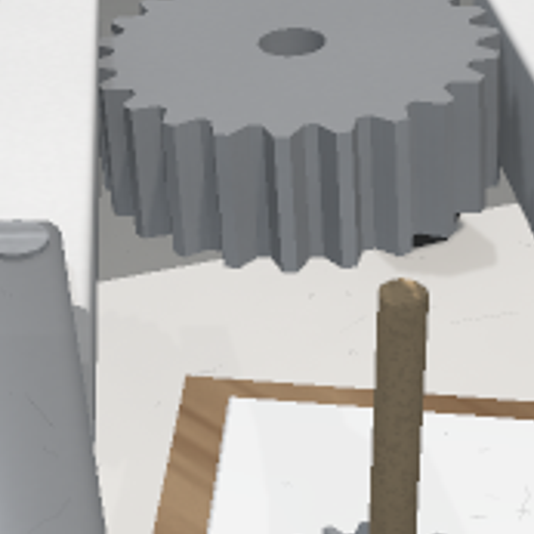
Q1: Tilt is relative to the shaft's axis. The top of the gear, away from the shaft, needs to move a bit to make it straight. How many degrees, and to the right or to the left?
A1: 4° to the right
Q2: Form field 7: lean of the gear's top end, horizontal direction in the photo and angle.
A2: Left, 4°
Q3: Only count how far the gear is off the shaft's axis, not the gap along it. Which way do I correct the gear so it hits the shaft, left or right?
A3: right
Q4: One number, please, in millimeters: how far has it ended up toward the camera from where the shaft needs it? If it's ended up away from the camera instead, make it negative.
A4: +17.1 mm
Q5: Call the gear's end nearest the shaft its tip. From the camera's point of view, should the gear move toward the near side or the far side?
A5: Toward the far side.
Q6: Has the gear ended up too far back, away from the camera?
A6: No
